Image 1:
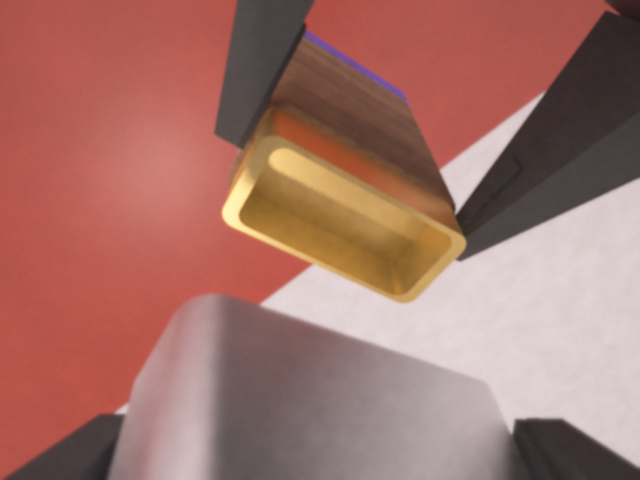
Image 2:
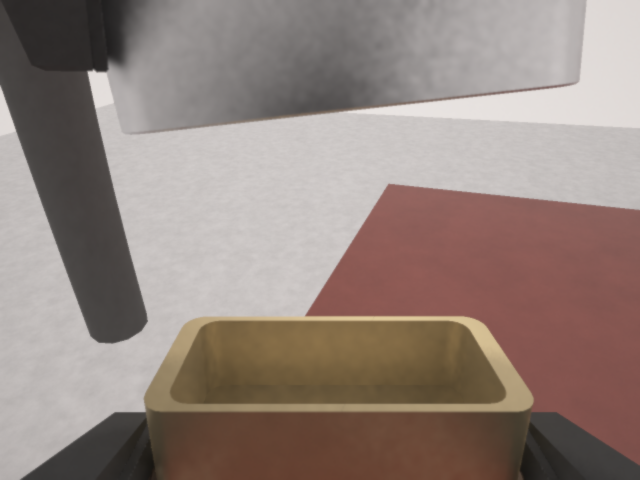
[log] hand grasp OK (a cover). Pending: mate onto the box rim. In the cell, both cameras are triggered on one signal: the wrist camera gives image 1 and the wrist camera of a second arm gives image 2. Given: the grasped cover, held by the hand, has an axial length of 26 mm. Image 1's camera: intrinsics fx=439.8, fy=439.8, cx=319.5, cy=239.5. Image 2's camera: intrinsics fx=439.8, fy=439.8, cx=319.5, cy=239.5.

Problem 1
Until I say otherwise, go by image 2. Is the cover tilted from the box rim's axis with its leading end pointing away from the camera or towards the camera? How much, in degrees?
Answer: 1° away

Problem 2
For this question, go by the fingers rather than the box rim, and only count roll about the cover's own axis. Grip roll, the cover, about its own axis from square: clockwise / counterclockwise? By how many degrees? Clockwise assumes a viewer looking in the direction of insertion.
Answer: 31° clockwise

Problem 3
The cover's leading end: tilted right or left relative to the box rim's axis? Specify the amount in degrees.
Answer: 6° right

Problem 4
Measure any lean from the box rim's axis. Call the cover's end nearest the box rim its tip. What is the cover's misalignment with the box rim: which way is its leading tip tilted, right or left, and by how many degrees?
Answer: Right, 6 degrees

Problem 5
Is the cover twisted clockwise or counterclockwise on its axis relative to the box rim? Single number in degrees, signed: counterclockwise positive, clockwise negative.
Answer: -1

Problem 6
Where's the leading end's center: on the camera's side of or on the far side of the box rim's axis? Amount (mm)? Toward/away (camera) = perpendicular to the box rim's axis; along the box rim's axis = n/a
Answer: 8.5 mm to the far side

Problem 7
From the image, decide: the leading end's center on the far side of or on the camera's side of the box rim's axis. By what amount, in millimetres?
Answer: 8.5 mm to the far side
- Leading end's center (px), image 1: (324, 392)
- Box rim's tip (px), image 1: (347, 230)
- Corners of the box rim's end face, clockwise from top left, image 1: (266, 128), (472, 241), (407, 307), (217, 219)
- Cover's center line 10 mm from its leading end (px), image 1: (331, 457)
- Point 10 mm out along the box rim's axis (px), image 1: (349, 260)
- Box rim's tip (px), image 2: (336, 355)
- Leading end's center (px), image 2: (341, 104)
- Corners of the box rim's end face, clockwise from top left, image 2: (188, 316), (479, 316), (543, 411), (134, 411)
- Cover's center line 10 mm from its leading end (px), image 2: (334, 22)
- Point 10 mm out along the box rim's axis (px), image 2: (336, 292)
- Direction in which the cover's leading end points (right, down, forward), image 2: [0.11, 0.93, 0.34]
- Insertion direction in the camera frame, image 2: [0.00, 0.94, 0.34]
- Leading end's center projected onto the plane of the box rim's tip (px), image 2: (338, 324)
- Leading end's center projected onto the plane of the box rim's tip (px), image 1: (323, 257)
